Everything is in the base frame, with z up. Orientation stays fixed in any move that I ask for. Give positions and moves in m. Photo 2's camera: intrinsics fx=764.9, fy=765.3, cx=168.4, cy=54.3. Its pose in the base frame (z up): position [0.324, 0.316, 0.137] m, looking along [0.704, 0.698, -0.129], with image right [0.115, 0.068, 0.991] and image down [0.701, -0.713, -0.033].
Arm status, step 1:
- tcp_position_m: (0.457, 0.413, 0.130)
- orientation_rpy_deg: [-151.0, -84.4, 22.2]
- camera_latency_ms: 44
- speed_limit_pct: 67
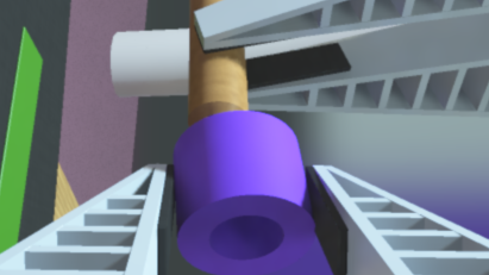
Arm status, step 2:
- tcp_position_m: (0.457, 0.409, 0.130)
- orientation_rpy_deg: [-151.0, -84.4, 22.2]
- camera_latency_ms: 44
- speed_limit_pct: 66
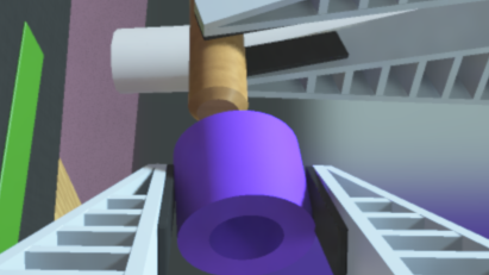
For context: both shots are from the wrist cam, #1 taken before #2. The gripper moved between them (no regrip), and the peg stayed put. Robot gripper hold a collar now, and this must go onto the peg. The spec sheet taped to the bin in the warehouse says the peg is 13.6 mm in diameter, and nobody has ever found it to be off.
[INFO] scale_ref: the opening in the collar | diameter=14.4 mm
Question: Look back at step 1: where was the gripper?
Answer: (0.457, 0.413, 0.130)
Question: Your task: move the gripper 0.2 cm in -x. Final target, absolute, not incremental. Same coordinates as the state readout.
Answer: (0.455, 0.409, 0.130)
